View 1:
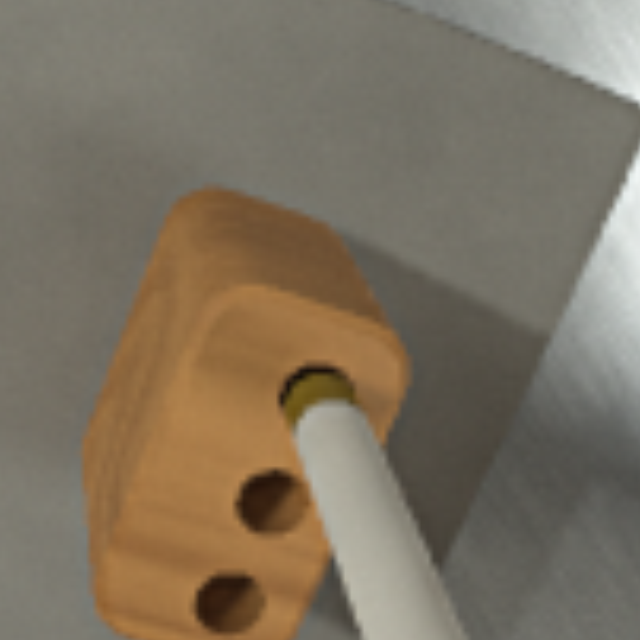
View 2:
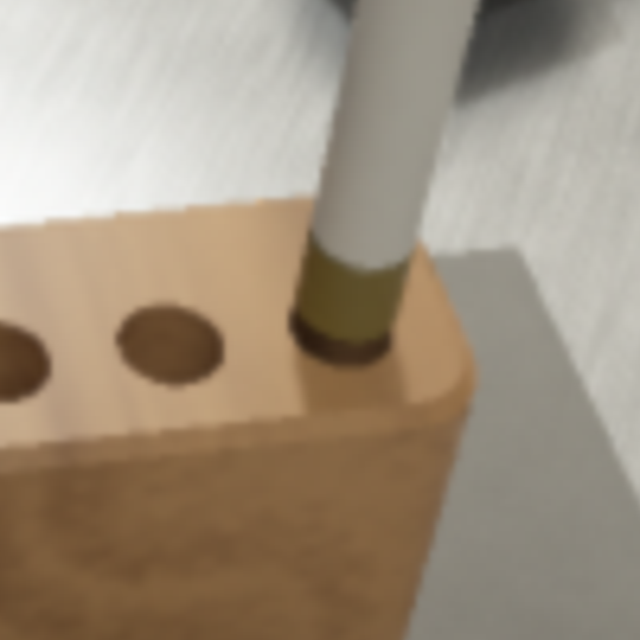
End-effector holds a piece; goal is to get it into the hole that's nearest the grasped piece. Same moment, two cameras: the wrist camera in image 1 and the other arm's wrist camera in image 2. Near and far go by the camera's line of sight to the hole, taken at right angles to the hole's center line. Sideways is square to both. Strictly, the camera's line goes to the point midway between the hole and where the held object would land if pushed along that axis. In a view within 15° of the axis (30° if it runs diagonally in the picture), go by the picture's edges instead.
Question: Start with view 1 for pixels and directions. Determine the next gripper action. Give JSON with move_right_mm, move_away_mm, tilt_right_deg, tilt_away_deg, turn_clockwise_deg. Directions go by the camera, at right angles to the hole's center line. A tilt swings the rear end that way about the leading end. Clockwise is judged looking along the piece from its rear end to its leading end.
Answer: {"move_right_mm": 0.0, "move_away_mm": 0.0, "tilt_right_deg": 0, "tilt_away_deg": 0, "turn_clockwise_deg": 0}
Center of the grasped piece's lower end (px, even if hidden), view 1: (320, 405)
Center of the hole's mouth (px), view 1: (317, 398)
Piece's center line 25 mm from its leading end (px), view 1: (349, 477)
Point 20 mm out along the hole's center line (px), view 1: (340, 453)
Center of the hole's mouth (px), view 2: (340, 327)
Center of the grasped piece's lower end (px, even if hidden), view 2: (345, 308)
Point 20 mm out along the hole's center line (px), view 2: (374, 184)
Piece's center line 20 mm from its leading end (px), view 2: (378, 164)
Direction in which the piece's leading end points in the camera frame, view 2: [-0.07, 0.77, 0.63]
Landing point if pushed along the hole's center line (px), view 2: (340, 327)
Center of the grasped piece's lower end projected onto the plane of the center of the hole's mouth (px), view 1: (317, 398)
